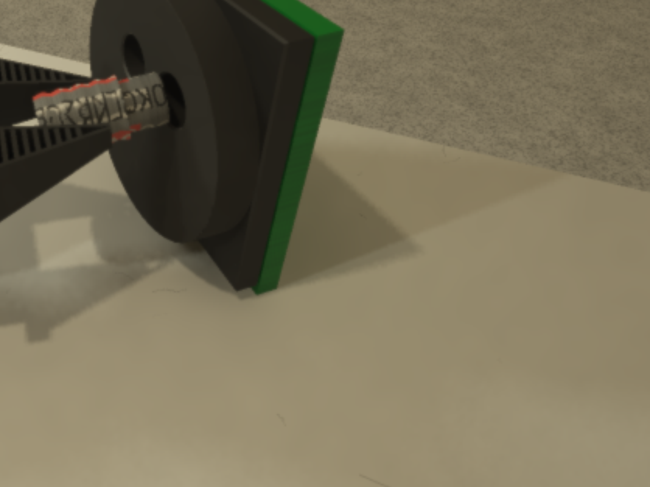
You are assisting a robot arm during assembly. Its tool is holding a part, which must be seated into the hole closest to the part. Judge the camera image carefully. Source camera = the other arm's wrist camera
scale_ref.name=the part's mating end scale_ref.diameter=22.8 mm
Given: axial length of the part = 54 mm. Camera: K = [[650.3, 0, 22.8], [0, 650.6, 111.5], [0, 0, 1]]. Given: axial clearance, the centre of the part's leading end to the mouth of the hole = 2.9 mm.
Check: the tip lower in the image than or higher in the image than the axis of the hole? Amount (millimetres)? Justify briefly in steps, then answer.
Tip at (161, 97), hole at (170, 101)
Gap along the axis ≈ 2.9 mm
Pushed straight in, it lands at (167, 96)
Its miss has a component of 5.4 px up in the image
Scale that way ≈ 2.34 px/mm
Offset = 5.4 / 2.34 = 2.3 mm
So: Higher, 2.3 mm
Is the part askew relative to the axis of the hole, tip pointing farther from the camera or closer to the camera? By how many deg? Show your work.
If it were straight, the part would be seen about 65° from end-on
It's seen about 80° from end-on
Its tail end leans 80 - 65 = 15° farther from the camera, so its tip points closer to the camera
So: Closer, 15°
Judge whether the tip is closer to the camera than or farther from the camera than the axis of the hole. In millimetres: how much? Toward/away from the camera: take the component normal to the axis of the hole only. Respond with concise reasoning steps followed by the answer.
Tip at (161, 97), hole at (170, 101)
Gap along the axis ≈ 2.9 mm
Pushed straight in, it lands at (167, 96)
Its miss has a component of 1.5 px farther from the camera
Scale that way ≈ 1.02 px/mm
Offset = 1.5 / 1.02 = 1.5 mm
So: Farther, 1.5 mm
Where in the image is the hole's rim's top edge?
(163, 73)
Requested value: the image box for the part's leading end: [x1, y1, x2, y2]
[154, 73, 169, 122]
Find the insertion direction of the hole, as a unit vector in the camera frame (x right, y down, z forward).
[0.95, -0.22, 0.22]
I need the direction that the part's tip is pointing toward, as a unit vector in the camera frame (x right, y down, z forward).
[0.97, -0.23, -0.04]
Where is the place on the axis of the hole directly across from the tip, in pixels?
(164, 102)
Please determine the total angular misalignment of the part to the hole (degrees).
15°
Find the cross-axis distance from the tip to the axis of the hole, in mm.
2.7 mm
